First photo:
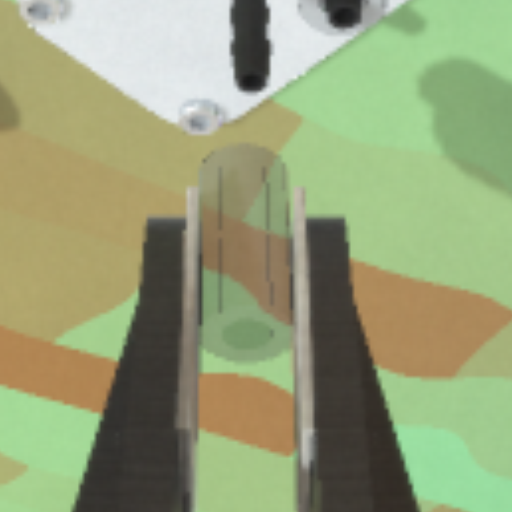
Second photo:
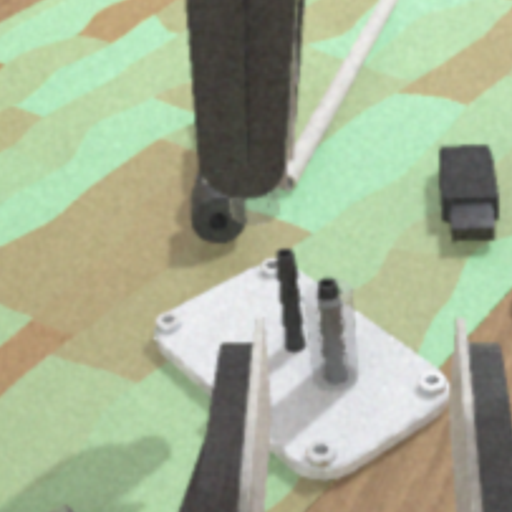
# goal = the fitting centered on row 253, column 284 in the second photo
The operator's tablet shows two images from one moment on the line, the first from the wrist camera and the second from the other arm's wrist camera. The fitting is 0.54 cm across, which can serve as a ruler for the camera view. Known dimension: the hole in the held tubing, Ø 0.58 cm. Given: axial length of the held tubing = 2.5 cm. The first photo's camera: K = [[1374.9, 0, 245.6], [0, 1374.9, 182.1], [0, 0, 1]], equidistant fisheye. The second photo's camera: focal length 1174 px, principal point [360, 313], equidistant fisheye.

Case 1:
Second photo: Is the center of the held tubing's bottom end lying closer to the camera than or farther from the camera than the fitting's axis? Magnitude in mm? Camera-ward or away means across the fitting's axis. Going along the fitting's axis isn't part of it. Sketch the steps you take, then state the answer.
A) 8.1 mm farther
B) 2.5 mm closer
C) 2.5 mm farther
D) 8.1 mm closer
The second photo: leading end at [255, 212], fitting at [284, 253]
The first photo: leading end at [243, 172], fitting at [251, 81]
Let g be the gap along the axis, d the offset away from the second photo's camera, and s the offset to the right in the second photo
s ≈ -5.5 mm
In the second photo it looks 9.8 mm out along the axis: 0.81 g + 0.58 d + 0.01 s = 9.8
In the first photo it looks -1.5 mm across the axis (right is positive): -0.99 d - 0.17 s = -1.5
Solving: g = 10.4 mm, d = 2.5 mm
So: C
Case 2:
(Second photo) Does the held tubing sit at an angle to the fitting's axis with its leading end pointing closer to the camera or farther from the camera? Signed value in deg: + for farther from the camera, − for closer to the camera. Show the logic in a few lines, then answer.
Leading end at [255, 212]
10 mm back along its center line: [251, 174]
If it were straight, that would be at [251, 174]
The difference has a component of 0.0 px closer to the camera
At about 2.38 px/mm, that's 0.0 / 2.38 = 0.0 mm
Its rear end leans asin(0.0 / 10) = 0° that way
So: 0
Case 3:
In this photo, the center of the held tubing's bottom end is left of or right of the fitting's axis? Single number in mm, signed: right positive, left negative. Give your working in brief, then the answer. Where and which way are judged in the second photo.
Leading end at [255, 212], fitting at [284, 253]
Gap along the axis ≈ 10.3 mm
Pushed straight on, it lands at [260, 249]
Its miss has a component of 23.8 px left
Scale that way ≈ 4.36 px/mm
Offset = 23.8 / 4.36 = 5.5 mm
So: -5.5
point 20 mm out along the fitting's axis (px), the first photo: [256, 199]
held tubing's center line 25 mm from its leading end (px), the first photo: [247, 334]
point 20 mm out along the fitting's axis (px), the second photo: [276, 178]
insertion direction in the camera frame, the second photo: [0.05, 0.78, 0.63]
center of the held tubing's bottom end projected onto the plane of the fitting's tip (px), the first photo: [241, 114]
